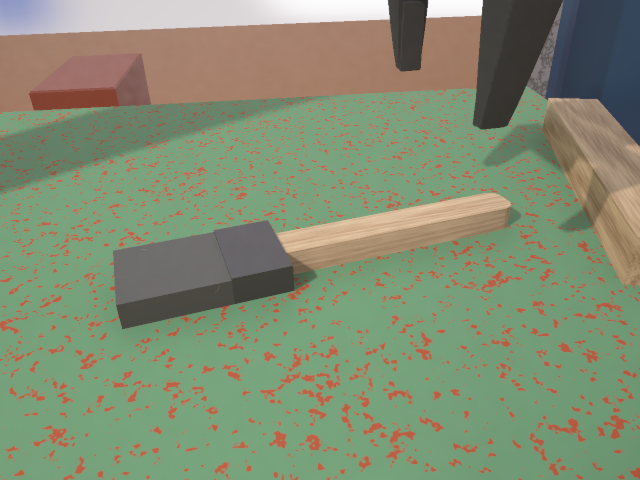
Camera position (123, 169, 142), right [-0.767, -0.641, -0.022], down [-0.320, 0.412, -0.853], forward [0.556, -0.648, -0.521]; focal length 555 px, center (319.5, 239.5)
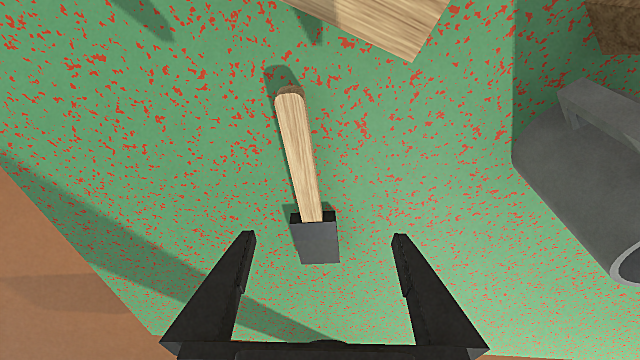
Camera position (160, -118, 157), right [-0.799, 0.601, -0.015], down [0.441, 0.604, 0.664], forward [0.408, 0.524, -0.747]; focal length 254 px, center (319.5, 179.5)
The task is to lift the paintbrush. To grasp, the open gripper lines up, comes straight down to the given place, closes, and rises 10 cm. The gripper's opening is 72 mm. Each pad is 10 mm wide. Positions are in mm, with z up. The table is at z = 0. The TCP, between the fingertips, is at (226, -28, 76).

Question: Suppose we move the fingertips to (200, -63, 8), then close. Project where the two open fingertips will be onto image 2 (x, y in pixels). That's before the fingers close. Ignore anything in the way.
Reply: (266, 100) and (383, 102)

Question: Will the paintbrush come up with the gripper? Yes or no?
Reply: Yes
